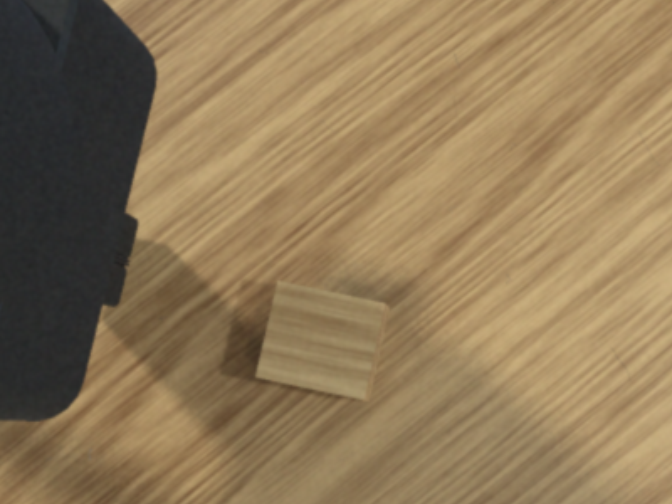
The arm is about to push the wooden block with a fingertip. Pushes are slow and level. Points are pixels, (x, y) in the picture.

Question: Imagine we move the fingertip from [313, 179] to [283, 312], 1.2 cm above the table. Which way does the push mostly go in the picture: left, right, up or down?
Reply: down

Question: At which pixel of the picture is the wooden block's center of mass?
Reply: [324, 341]

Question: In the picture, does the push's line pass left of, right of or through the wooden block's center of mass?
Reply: Left of it

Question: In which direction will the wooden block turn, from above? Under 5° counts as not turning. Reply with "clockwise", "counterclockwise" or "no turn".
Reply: counterclockwise
